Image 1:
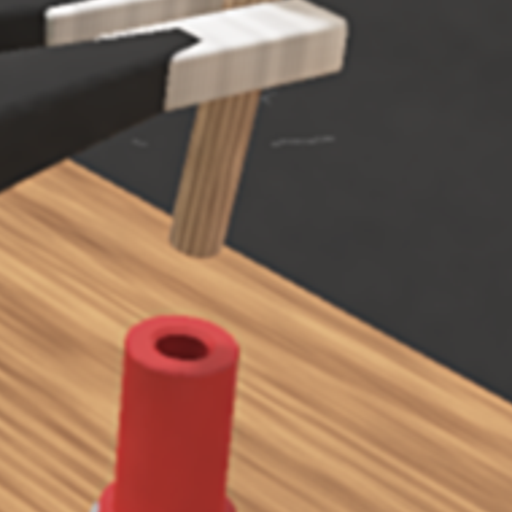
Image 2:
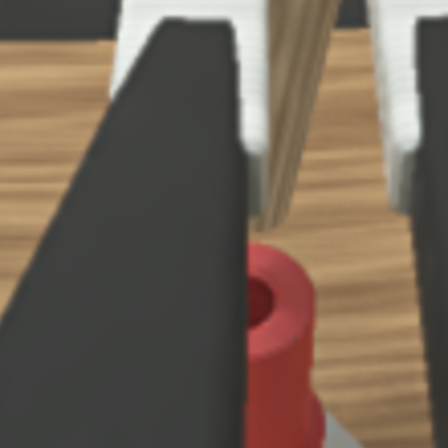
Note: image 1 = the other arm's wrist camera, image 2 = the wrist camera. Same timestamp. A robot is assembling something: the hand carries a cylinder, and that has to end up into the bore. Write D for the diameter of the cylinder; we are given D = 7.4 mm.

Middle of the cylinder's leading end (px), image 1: [195, 242]
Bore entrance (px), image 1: [182, 343]
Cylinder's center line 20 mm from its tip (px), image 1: [224, 118]
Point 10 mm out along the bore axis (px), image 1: [187, 280]
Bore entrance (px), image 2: [239, 297]
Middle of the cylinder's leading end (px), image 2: [250, 203]
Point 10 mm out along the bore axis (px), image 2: [237, 241]
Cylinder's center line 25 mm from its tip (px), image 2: [292, 11]
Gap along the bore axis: 0.017 m
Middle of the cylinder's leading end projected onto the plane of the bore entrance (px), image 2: [251, 300]
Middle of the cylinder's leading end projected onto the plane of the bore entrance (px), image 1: [185, 348]

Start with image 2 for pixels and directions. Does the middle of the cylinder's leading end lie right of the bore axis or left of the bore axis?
Right

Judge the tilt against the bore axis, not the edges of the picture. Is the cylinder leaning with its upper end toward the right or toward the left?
Its upper end is leaning toward the right.

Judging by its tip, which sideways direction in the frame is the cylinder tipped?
Left

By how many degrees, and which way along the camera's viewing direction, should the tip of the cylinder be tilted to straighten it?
2° away from the camera

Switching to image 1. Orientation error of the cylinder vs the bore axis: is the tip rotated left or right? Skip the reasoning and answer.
Left

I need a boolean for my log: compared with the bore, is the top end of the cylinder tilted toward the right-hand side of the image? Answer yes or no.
yes
